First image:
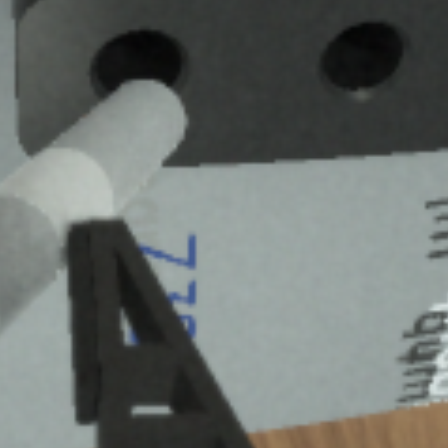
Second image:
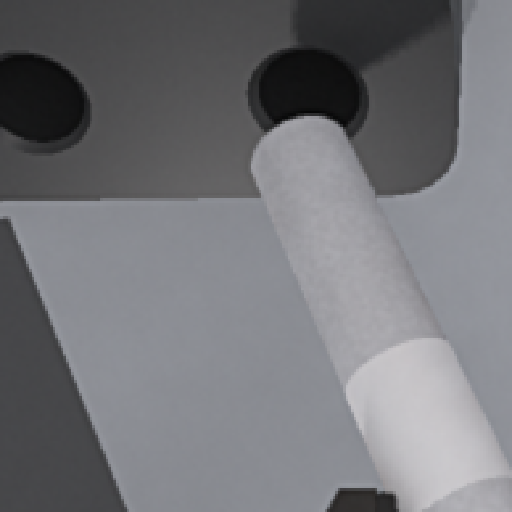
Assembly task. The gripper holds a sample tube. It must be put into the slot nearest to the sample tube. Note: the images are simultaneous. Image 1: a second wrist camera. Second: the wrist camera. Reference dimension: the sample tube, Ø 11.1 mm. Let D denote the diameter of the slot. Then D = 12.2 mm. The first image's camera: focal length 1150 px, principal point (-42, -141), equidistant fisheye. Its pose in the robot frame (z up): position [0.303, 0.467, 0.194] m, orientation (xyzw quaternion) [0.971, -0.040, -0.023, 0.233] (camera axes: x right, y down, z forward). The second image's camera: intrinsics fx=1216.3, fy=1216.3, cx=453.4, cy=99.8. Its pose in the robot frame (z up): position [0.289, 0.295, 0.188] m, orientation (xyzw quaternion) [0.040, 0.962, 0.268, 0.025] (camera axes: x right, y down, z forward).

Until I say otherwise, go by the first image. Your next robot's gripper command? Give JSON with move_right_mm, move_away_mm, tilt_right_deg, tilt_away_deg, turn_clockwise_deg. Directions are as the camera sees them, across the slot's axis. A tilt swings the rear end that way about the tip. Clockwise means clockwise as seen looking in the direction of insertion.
{"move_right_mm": -0.1, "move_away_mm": 0.0, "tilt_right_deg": 21, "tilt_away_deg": 26, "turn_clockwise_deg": 0}
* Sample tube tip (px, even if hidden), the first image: (148, 116)
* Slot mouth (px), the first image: (140, 71)
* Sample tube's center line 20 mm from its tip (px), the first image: (96, 166)
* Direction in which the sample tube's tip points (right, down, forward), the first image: [0.45, -0.09, 0.89]
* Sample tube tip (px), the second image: (296, 147)
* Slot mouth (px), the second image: (308, 99)
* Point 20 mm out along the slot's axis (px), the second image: (283, 199)
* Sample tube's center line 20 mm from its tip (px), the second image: (362, 292)
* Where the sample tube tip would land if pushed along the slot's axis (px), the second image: (307, 99)
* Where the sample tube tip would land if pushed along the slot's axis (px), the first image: (140, 70)
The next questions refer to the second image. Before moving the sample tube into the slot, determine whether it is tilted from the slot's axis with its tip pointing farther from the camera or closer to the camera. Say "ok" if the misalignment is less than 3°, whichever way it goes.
Closer
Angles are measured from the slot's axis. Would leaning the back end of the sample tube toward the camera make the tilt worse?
No
